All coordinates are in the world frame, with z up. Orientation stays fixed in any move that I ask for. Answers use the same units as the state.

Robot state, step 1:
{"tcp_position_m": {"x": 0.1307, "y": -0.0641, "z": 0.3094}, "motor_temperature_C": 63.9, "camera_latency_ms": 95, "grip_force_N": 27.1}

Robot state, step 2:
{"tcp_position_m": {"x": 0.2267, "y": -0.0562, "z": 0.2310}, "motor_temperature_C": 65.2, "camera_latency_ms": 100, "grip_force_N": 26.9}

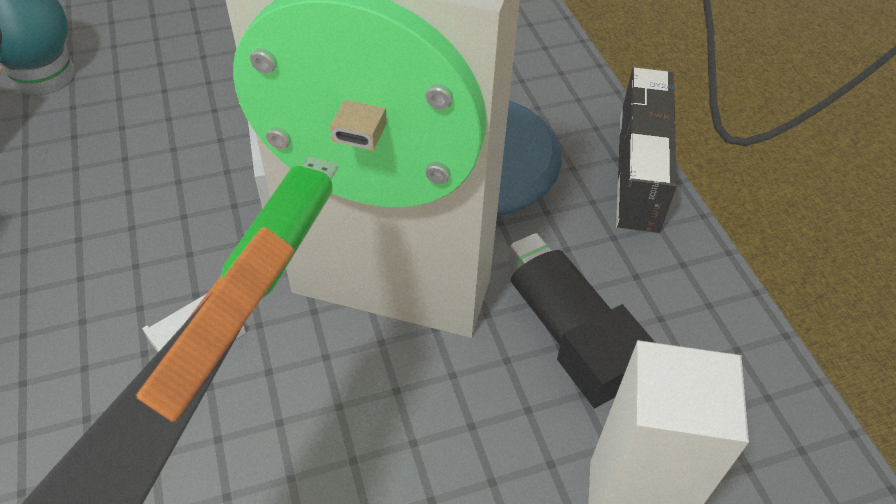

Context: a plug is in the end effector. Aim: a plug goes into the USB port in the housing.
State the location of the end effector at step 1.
{"x": 0.1307, "y": -0.0641, "z": 0.3094}
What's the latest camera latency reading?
100 ms
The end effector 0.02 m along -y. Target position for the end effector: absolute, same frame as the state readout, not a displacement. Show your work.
Now at {"x": 0.2267, "y": -0.0562, "z": 0.2310}
Move by {"x": 0.0000, "y": -0.0200, "z": 0.0000}
x: 0.2267 + 0.0000 = 0.2267
y: -0.0562 - 0.0200 = -0.0762
z: 0.2310 + 0.0000 = 0.2310
Answer: {"x": 0.2267, "y": -0.0762, "z": 0.2310}
